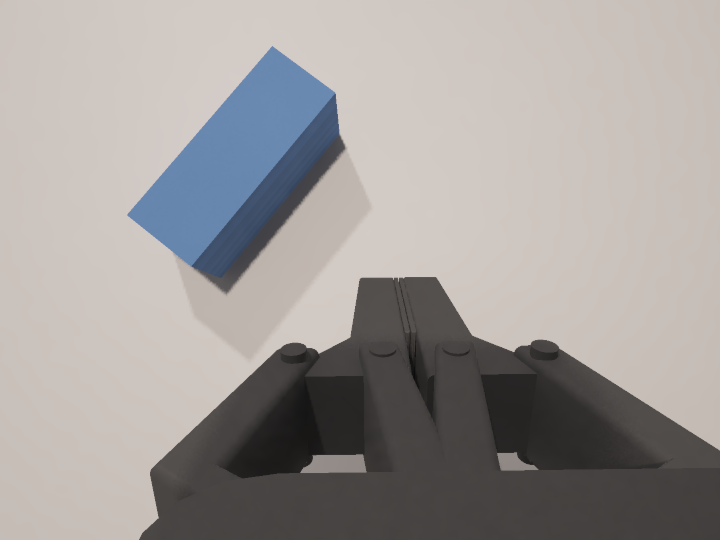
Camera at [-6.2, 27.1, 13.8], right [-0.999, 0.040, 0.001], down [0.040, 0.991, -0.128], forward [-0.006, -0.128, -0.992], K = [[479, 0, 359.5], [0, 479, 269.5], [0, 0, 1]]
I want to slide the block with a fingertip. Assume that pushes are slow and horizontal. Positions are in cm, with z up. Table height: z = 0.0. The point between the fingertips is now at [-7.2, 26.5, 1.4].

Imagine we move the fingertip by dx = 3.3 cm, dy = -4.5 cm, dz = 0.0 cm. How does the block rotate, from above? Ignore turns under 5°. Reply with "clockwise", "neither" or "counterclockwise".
counterclockwise
